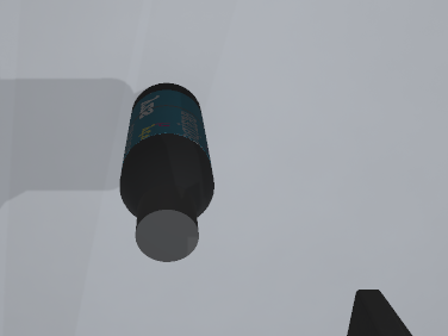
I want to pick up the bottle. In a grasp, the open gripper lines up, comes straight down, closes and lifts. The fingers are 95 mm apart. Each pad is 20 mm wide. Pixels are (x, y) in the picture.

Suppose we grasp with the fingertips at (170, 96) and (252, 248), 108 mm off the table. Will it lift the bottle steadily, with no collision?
No
